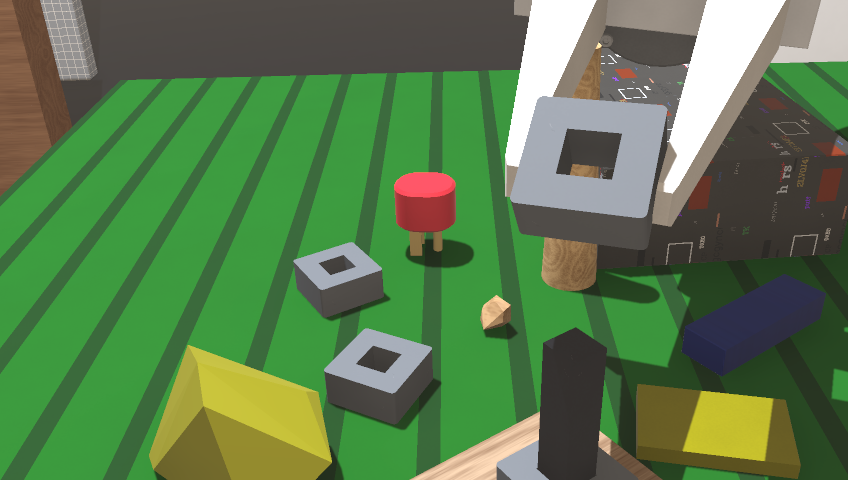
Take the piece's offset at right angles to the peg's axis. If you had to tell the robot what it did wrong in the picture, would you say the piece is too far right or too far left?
I'd say it's too far right.
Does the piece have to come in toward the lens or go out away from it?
out
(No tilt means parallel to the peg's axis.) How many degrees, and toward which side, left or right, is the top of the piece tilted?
6.0 degrees, left
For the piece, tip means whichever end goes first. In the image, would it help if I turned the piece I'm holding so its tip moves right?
No
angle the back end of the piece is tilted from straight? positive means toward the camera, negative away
+31.8°
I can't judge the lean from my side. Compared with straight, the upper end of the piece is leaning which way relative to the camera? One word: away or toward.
toward
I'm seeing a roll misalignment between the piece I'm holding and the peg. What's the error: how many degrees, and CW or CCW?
35.0° CCW
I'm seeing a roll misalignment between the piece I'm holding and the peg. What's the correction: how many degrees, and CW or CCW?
35.0° CW
